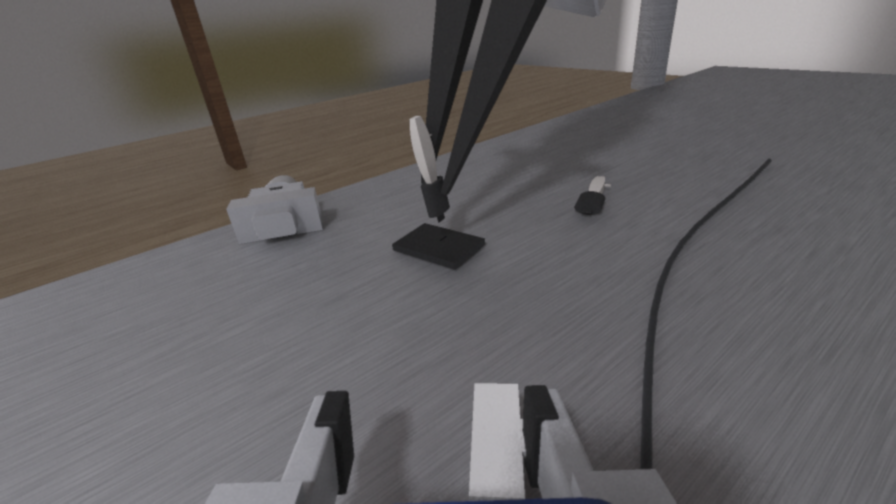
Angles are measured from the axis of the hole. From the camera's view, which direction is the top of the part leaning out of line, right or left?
Left

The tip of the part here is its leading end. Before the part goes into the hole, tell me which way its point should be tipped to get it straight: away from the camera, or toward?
Away
